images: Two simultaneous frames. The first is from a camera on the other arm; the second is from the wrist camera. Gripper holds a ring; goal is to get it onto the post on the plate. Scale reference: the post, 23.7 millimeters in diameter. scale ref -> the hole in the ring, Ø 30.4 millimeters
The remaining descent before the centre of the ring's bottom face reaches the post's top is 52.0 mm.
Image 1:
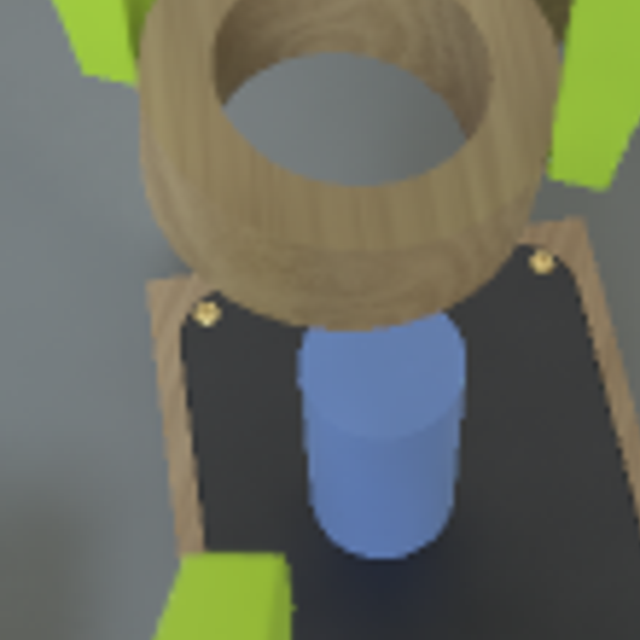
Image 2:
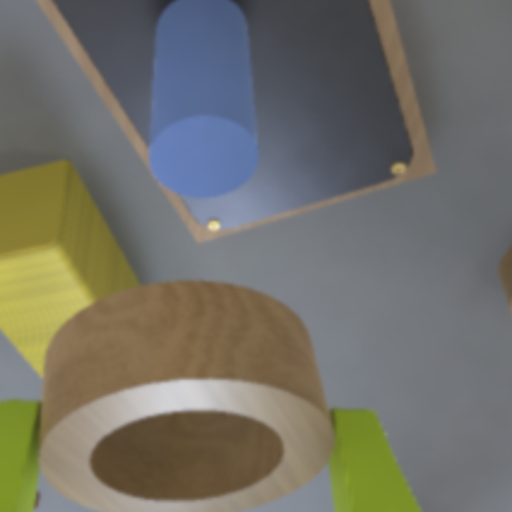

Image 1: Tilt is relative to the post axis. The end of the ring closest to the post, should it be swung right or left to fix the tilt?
It should be swung right.

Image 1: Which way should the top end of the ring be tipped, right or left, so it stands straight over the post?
It should be tipped left.

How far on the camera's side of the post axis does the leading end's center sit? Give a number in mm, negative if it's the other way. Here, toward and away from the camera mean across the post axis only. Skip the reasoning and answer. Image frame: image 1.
-0.8

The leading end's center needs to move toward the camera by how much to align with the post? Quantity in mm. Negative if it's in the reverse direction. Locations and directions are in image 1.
0.8

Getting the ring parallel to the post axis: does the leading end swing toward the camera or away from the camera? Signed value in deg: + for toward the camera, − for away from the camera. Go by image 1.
-1
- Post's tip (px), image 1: [382, 362]
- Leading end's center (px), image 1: [340, 157]
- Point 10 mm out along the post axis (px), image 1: [382, 329]
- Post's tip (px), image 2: [203, 159]
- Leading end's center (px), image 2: [177, 365]
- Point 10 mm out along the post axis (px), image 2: [203, 191]
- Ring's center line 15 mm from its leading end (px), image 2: [185, 444]
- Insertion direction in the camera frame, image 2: [0.05, -0.77, 0.64]
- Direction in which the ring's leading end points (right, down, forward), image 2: [-0.04, -0.74, 0.67]
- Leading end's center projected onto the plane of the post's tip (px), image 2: [180, 161]
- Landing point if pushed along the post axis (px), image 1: [348, 357]

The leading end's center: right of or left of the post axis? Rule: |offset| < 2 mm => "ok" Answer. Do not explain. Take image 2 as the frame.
Left
